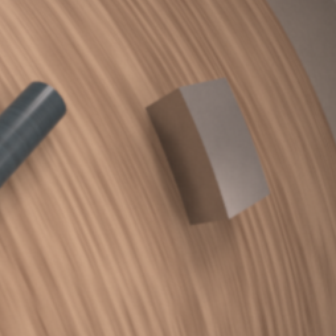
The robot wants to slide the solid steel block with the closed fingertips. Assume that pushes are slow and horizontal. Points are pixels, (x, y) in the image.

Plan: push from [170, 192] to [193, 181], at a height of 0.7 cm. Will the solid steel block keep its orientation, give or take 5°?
No

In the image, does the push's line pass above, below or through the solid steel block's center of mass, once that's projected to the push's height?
Below it

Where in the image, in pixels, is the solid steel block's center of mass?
[211, 149]
